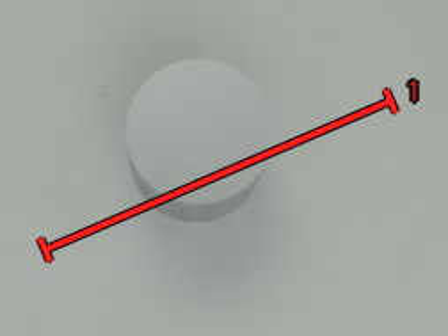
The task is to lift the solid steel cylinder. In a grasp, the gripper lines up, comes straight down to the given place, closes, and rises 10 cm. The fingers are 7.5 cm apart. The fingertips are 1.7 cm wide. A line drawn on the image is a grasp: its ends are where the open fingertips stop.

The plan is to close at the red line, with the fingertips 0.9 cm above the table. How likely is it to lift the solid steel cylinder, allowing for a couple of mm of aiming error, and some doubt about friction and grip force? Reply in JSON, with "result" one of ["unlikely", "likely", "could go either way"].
{"result": "likely"}
